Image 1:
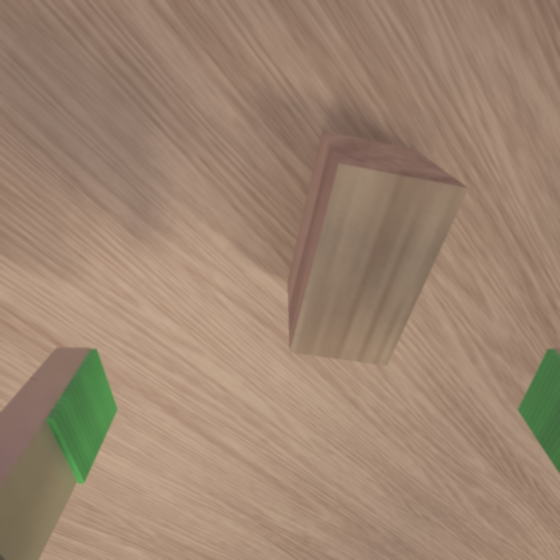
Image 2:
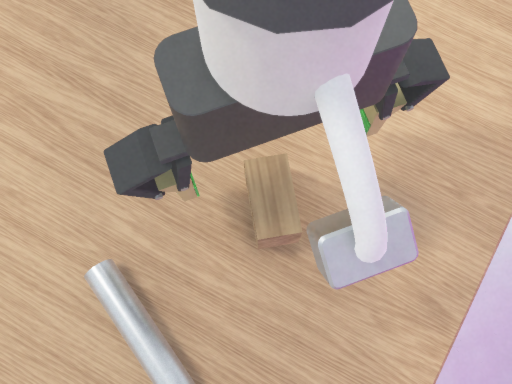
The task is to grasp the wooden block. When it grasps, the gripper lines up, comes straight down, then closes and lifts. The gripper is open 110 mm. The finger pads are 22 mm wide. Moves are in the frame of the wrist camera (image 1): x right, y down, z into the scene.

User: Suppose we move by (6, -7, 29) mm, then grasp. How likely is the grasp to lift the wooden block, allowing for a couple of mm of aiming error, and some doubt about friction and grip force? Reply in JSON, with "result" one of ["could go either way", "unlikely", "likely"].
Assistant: {"result": "could go either way"}

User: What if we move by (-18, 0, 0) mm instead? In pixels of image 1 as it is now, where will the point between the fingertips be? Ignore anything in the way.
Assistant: (249, 379)

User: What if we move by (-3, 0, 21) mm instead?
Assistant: (302, 362)
